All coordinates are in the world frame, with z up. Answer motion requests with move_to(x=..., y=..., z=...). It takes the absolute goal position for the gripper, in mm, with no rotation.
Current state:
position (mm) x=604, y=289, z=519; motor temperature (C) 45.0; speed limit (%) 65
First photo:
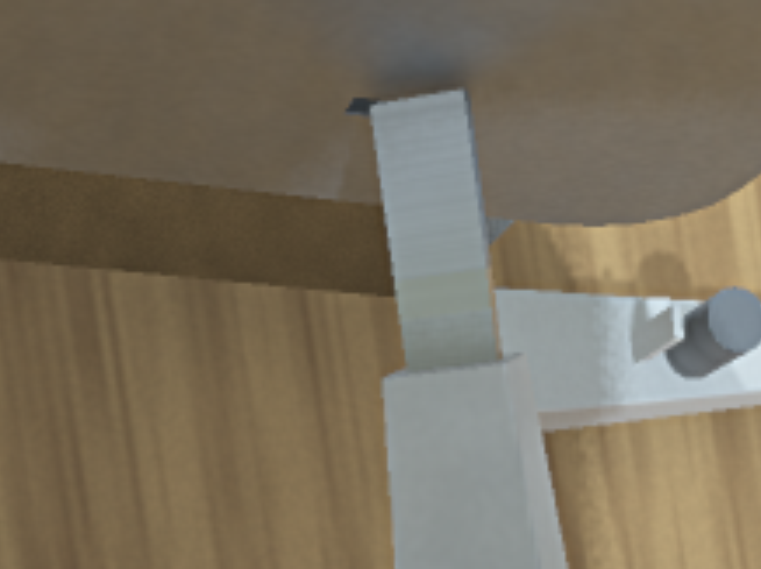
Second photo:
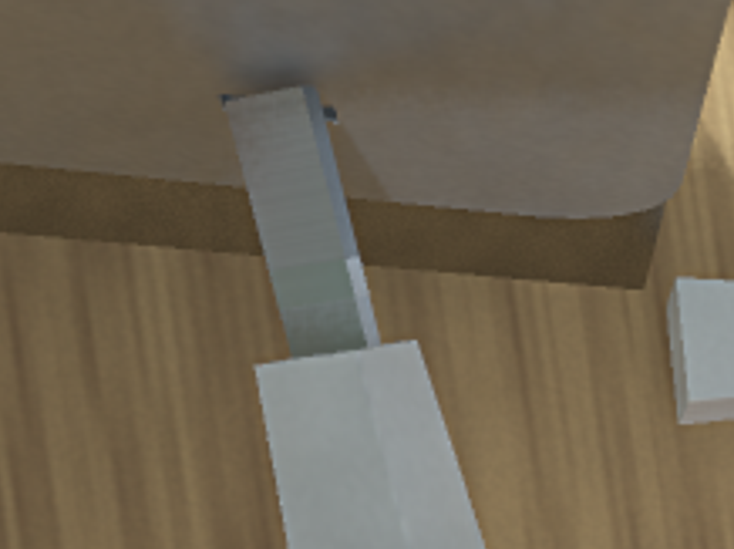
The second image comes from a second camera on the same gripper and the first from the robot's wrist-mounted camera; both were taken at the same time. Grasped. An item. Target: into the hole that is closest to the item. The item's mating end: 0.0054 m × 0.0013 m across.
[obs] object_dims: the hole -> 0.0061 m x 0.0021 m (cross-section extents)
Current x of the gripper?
604
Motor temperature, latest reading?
45.0 C
